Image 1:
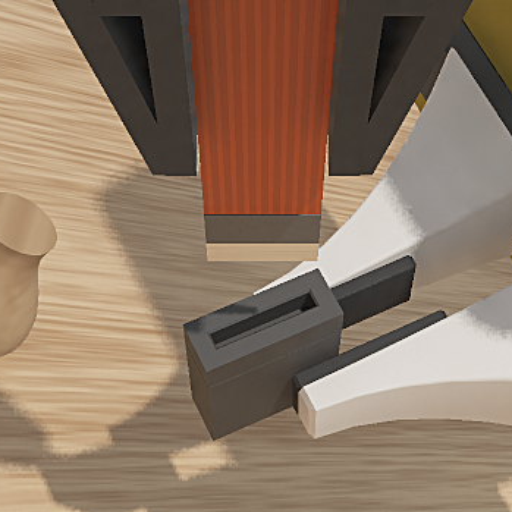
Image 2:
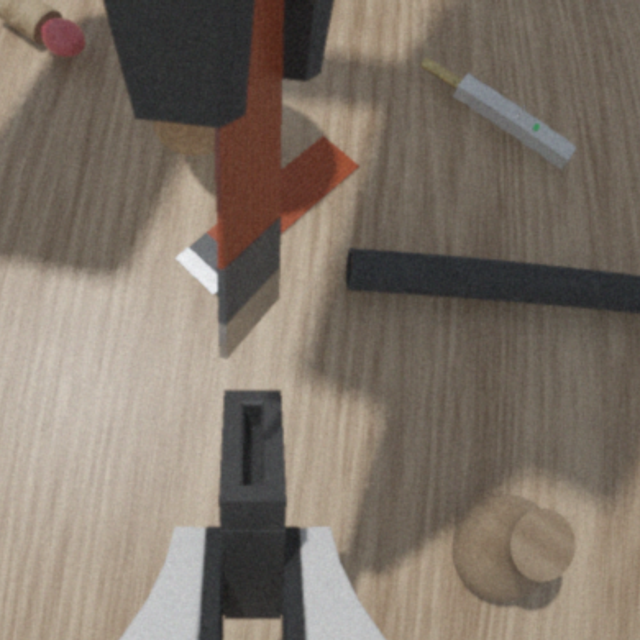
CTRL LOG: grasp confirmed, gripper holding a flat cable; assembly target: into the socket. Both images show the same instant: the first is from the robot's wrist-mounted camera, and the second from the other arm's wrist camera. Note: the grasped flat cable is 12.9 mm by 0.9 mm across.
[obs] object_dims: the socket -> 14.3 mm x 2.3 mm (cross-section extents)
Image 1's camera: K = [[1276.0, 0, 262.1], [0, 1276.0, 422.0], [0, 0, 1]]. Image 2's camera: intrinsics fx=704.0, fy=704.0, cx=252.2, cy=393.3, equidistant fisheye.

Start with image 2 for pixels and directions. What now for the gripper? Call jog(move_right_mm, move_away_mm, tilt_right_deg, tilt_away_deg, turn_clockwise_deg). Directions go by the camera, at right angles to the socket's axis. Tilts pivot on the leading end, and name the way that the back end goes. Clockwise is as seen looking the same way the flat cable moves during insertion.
jog(0.1, -0.2, 0, 0, -25)
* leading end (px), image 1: (262, 257)
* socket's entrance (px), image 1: (263, 318)
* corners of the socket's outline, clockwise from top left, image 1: (209, 333), (309, 291), (316, 304), (216, 347)
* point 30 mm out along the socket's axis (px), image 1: (263, 191)
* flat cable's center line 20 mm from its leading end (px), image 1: (262, 159)
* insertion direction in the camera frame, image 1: [0.00, 0.38, 0.92]
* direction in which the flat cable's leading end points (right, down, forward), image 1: [0.00, 0.38, 0.92]
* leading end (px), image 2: (251, 325)
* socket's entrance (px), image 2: (252, 440)
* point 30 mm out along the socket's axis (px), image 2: (252, 205)
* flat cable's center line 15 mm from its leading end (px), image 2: (251, 193)
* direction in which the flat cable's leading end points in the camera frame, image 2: [0.00, 0.78, 0.63]
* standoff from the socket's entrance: 16.2 mm
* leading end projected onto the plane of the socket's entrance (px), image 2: (251, 439)
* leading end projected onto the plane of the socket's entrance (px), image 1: (262, 320)
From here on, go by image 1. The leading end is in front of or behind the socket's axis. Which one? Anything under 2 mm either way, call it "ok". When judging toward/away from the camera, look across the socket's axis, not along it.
ok
